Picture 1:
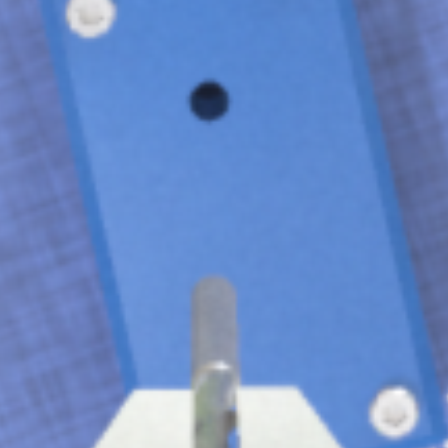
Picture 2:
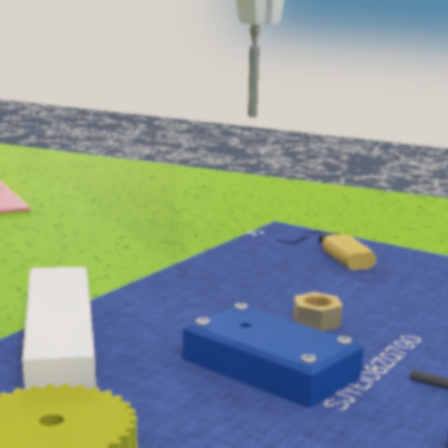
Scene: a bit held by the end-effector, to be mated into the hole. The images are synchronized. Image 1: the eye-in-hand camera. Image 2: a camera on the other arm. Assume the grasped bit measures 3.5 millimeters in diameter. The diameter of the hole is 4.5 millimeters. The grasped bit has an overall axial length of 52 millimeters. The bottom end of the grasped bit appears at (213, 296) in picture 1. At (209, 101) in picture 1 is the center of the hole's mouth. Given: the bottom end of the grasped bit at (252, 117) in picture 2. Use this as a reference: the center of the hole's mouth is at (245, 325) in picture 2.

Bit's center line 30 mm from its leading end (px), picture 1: (216, 419)
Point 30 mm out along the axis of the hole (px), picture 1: (212, 160)
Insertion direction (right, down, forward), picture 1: [-0.01, 0.01, 1.00]
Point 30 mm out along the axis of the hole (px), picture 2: (248, 250)
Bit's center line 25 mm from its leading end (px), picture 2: (254, 40)
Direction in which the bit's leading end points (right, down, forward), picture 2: [-0.05, 0.90, 0.42]
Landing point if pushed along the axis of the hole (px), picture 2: (244, 325)
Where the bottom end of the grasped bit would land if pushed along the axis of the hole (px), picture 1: (204, 102)
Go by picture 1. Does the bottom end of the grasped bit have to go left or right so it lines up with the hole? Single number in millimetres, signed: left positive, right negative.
-0.6
